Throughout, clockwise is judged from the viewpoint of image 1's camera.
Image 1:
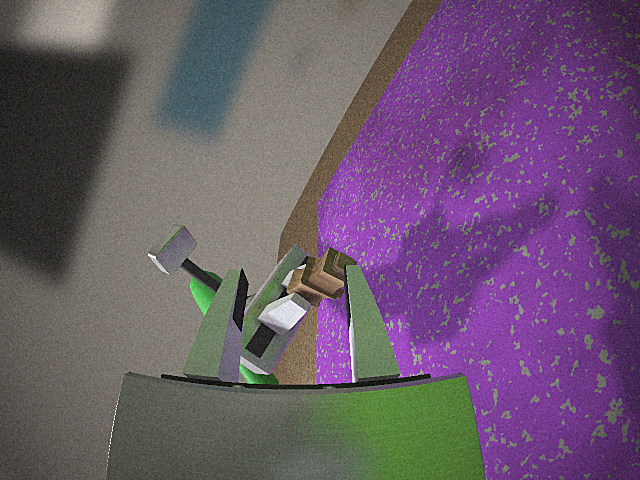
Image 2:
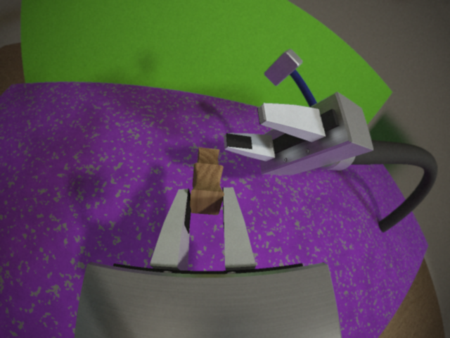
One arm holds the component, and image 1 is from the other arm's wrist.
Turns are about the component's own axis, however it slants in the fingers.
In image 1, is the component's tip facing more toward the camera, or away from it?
toward

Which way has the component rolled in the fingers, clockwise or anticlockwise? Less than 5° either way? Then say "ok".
anticlockwise

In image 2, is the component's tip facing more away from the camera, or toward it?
away
